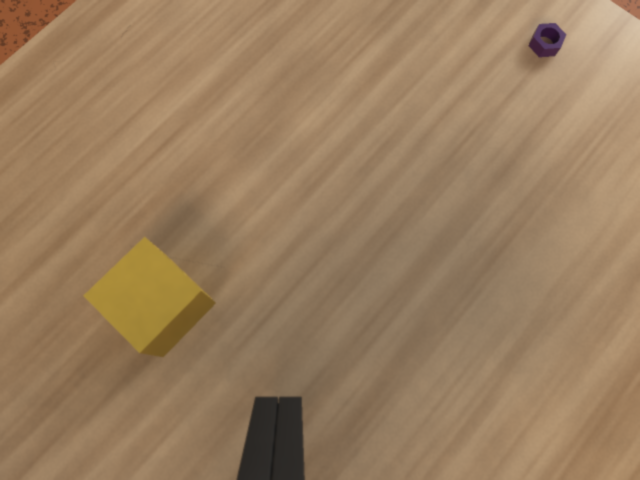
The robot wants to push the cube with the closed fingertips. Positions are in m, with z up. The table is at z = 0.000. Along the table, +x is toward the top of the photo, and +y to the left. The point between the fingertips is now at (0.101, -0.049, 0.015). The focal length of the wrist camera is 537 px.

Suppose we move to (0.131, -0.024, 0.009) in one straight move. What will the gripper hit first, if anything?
The cube

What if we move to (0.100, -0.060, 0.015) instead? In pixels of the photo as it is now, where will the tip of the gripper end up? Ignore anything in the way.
(322, 431)

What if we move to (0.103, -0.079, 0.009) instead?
(394, 419)

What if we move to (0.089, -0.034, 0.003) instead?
(226, 470)

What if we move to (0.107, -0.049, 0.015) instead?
(279, 403)
